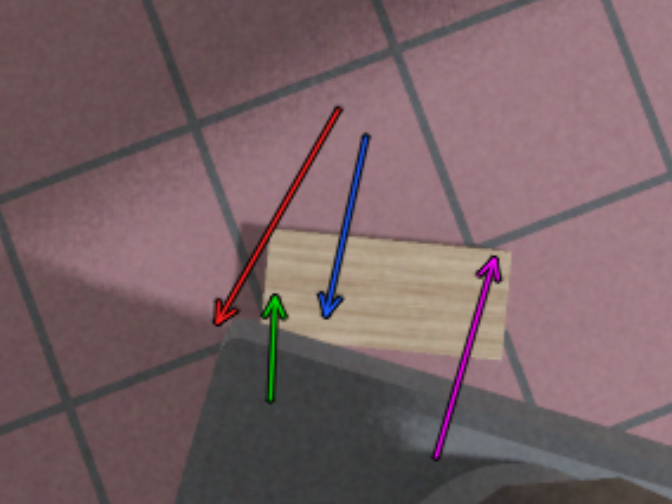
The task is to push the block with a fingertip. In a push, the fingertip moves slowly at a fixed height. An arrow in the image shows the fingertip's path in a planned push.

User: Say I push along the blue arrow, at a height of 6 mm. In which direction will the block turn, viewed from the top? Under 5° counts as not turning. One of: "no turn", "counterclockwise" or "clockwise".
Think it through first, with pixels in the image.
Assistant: The push goes from [365, 136] to [326, 314].
In the image, it goes mostly down.
The center of mass is at [384, 292].
The push's line passes left of the center of mass.
Pushing down, left of the center of mass, turns it counterclockwise.
Answer: counterclockwise
